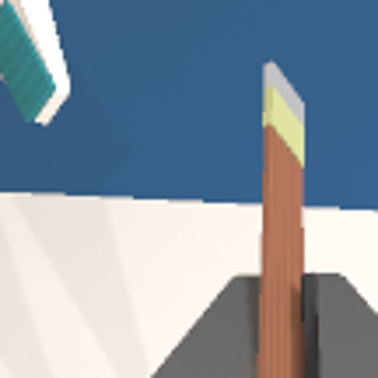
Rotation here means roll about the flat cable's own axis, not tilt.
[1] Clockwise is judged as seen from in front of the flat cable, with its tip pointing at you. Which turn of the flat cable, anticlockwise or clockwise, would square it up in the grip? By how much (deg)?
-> Anticlockwise, 30°
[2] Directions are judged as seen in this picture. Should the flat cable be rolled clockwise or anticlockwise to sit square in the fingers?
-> Clockwise
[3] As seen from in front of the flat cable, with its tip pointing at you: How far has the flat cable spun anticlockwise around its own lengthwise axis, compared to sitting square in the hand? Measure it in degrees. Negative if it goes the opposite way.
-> -30
